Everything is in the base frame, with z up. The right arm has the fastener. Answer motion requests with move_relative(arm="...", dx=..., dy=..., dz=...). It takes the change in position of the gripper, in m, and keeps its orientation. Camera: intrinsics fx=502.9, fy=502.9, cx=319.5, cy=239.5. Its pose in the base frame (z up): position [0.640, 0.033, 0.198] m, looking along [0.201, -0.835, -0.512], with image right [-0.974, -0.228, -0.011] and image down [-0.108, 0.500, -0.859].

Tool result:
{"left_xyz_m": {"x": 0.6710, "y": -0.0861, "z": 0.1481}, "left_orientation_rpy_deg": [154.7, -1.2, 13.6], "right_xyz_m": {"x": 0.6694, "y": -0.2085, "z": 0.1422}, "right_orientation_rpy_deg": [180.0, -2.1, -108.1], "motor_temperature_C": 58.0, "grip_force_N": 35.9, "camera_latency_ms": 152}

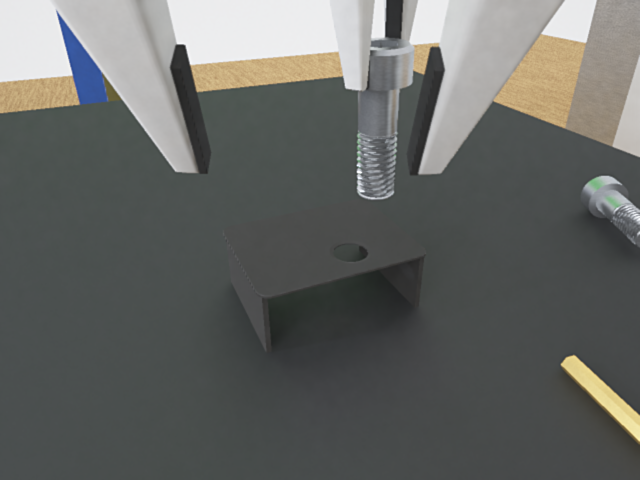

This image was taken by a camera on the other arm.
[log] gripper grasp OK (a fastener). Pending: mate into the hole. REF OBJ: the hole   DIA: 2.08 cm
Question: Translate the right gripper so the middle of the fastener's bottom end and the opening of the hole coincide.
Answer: move_relative(arm="right", dx=0.0134, dy=-0.0047, dz=-0.0416)
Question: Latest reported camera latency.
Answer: 152 ms
